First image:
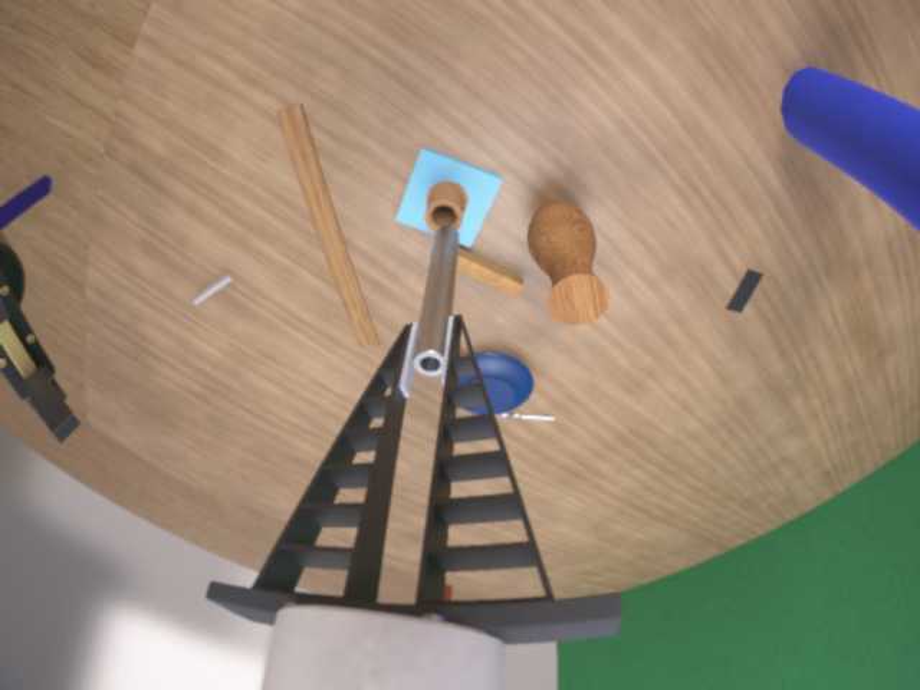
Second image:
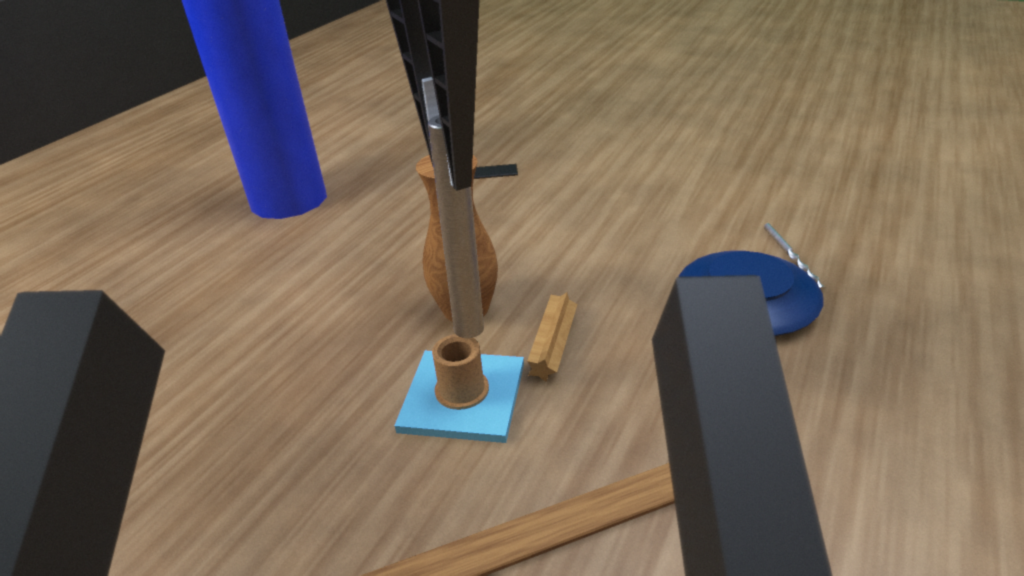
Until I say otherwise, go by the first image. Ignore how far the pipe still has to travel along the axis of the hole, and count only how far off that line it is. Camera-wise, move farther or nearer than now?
Nearer
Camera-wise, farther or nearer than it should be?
Farther
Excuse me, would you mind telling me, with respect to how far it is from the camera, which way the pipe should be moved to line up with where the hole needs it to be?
Nearer the camera
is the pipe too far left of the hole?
no
